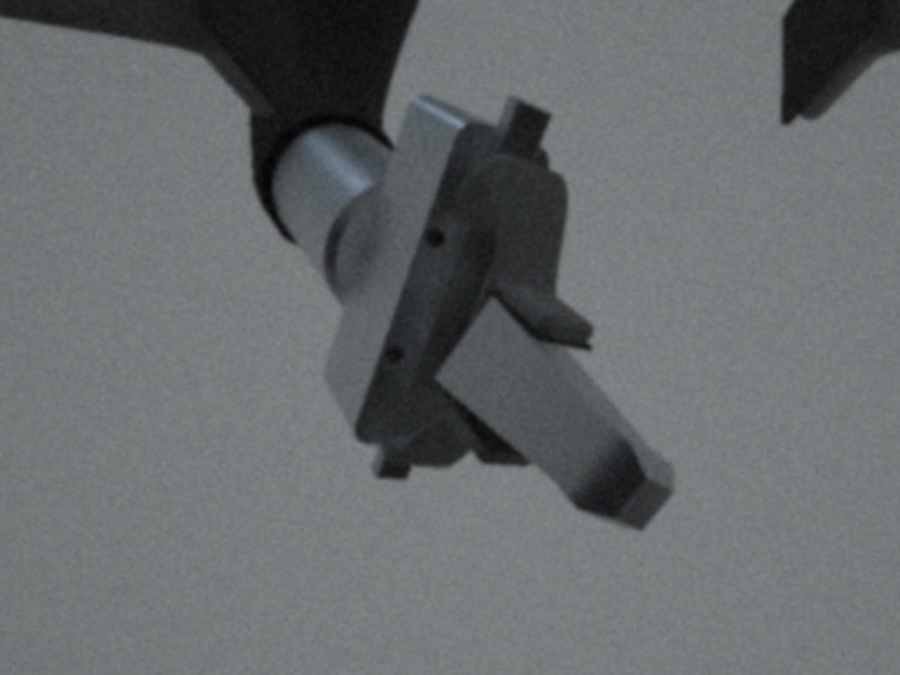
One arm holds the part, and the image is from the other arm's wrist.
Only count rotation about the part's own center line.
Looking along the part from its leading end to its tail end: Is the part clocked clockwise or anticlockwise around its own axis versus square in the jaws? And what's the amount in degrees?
17° clockwise
